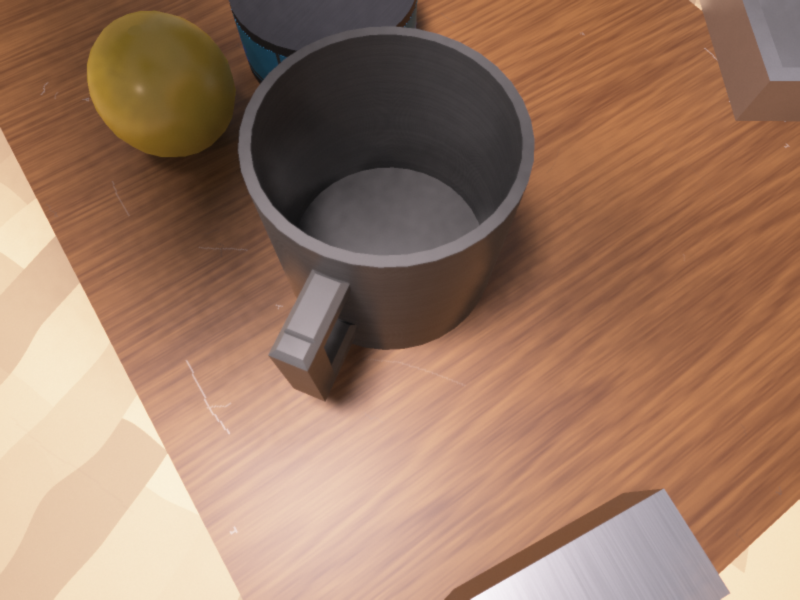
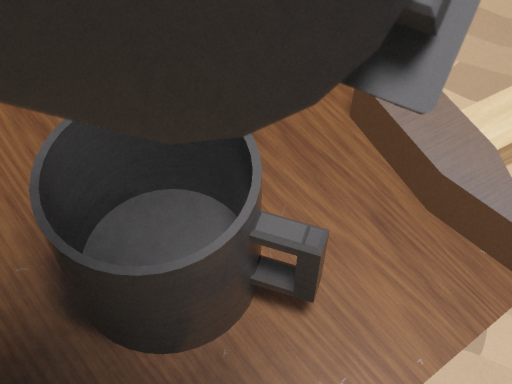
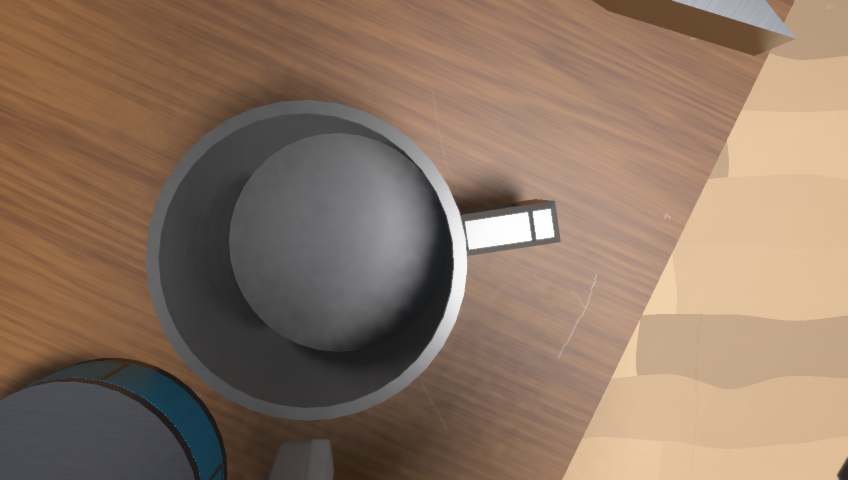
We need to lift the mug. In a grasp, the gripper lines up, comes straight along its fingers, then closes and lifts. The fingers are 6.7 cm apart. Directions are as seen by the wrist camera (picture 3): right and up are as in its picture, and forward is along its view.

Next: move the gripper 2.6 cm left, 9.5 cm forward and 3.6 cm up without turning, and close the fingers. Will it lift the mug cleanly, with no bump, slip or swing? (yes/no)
no

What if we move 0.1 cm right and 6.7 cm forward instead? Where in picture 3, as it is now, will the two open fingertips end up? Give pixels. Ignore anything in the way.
[372, 366] and [676, 369]

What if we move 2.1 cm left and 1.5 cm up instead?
[171, 342] and [681, 346]

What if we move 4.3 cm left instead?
[8, 453] and [518, 457]

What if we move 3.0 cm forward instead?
[353, 403] and [745, 406]
